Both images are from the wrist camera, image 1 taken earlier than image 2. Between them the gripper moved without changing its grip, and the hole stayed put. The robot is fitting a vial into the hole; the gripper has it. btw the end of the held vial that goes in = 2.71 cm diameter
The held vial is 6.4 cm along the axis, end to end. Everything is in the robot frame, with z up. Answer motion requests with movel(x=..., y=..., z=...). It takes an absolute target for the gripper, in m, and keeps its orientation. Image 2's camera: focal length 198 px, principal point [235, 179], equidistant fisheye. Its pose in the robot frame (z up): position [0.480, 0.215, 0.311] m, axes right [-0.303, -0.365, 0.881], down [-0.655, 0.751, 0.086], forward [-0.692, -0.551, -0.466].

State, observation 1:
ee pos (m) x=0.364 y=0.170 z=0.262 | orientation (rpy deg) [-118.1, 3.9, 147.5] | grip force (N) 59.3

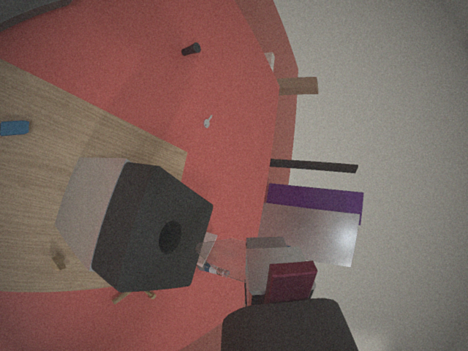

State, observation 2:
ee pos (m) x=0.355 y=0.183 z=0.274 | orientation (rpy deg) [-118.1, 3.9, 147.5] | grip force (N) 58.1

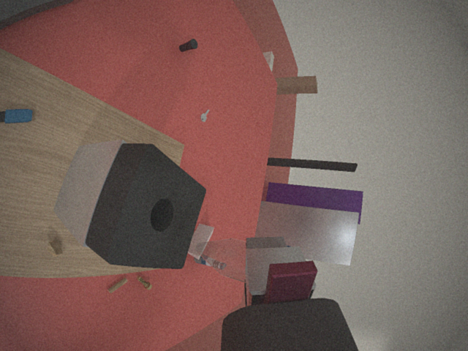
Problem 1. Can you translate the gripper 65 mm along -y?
movel(x=0.355, y=0.118, z=0.274)

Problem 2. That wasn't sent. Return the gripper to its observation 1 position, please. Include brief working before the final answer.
Now at x=0.355 y=0.183 z=0.274
Move by x=0.009 y=-0.013 z=-0.012
x: 0.355 + 0.009 = 0.364
y: 0.183 - 0.013 = 0.170
z: 0.274 - 0.012 = 0.262
Answer: movel(x=0.364, y=0.170, z=0.262)
